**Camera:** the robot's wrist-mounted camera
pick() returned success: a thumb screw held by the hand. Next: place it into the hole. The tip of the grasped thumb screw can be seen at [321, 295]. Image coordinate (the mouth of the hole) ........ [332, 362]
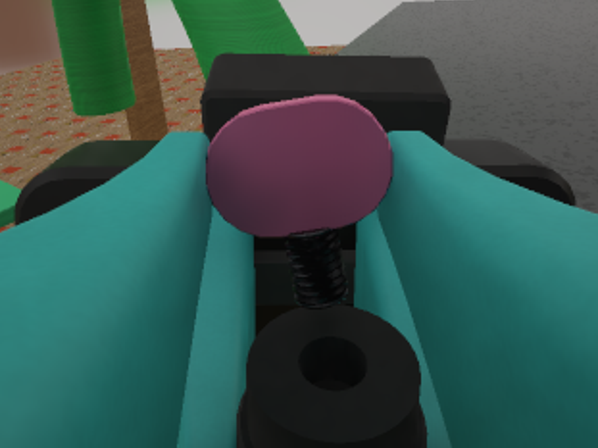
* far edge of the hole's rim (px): [333, 336]
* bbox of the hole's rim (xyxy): [298, 336, 367, 390]
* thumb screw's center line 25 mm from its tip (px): [291, 125]
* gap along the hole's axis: 4.3 mm
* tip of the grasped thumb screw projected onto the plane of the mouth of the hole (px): [321, 320]
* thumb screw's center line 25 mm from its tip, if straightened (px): [326, 132]
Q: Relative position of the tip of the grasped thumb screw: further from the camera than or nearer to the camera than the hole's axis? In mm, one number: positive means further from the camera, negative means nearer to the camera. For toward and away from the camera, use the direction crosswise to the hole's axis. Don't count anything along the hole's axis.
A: 7.5
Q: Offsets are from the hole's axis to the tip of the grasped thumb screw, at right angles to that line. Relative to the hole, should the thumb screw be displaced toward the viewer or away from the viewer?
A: Toward the viewer
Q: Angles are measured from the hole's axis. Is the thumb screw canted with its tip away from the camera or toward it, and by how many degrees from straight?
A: Tip toward the camera, 10°
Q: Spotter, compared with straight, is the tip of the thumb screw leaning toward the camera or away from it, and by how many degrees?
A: Toward the camera, 10°
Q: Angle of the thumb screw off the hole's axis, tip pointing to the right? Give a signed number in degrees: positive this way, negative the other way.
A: 11
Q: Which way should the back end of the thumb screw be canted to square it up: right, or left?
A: It should be canted right.
